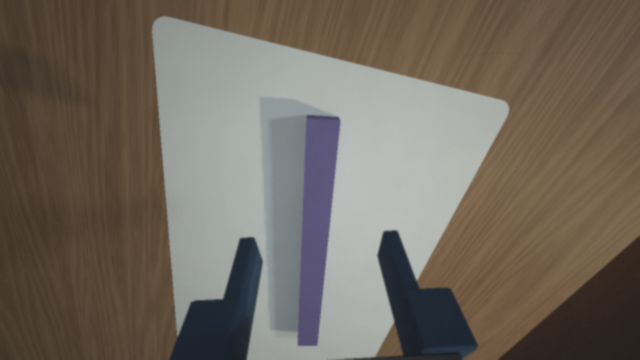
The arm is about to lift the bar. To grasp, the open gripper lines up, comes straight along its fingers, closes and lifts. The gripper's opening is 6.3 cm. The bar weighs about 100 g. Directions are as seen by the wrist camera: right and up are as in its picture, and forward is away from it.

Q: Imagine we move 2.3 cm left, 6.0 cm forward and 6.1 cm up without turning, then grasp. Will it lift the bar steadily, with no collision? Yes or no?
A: No
